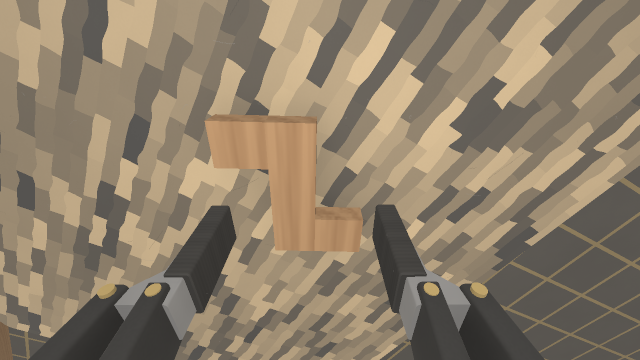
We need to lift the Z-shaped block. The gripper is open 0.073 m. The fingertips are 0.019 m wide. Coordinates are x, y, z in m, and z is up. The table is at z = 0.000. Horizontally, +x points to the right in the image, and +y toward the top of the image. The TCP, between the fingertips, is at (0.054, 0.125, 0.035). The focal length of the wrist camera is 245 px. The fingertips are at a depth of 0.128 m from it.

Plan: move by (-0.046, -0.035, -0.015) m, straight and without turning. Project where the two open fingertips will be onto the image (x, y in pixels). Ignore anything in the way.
(178, 250) and (291, 250)

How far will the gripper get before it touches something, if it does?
All the way

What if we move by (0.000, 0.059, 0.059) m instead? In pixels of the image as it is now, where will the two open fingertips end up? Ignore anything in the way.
(88, 174) and (462, 171)
